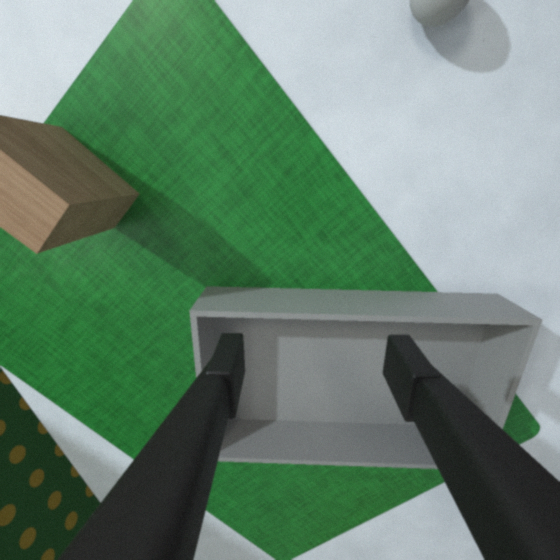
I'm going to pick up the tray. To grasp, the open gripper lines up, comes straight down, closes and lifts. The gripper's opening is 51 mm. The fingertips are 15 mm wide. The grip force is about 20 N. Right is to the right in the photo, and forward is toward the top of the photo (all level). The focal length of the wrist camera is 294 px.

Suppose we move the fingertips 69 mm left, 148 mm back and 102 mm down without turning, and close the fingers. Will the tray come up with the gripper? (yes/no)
no

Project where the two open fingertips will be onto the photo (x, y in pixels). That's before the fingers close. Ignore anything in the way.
(189, 427) and (247, 428)

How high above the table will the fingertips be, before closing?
11 mm

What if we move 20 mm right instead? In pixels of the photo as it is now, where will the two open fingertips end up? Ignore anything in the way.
(300, 353) and (441, 355)

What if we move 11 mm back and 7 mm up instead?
(243, 391) and (386, 393)
